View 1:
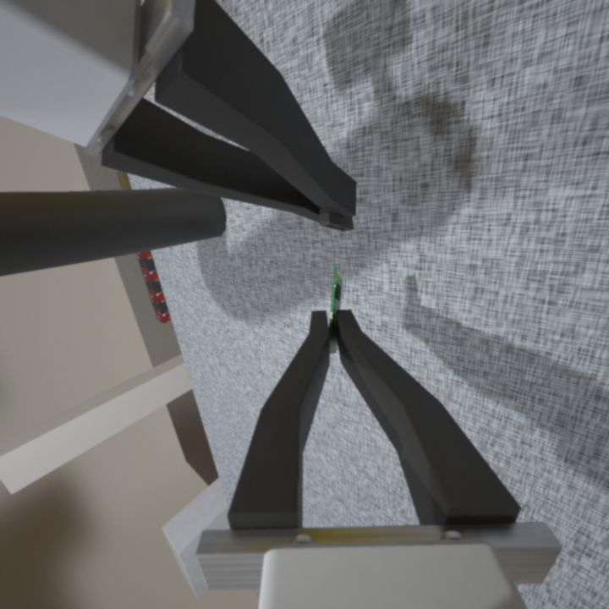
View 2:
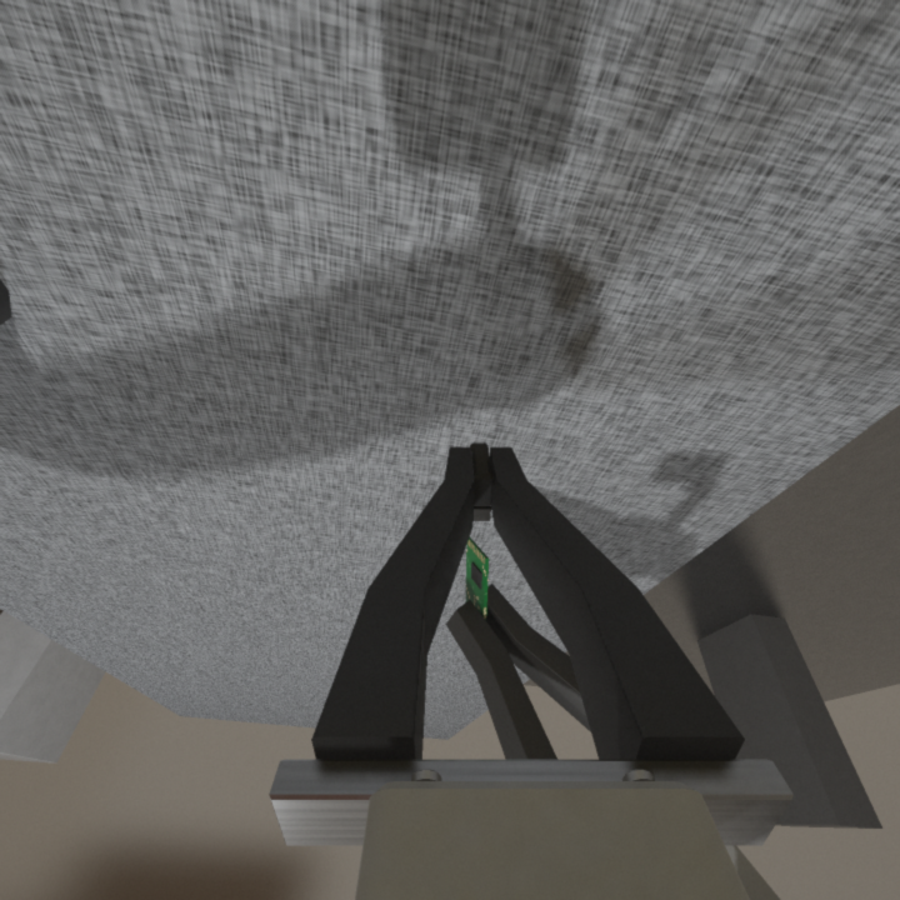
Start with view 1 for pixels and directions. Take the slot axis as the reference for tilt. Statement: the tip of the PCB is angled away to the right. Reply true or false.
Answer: true
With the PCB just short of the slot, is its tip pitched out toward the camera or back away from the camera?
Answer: Back away from the camera
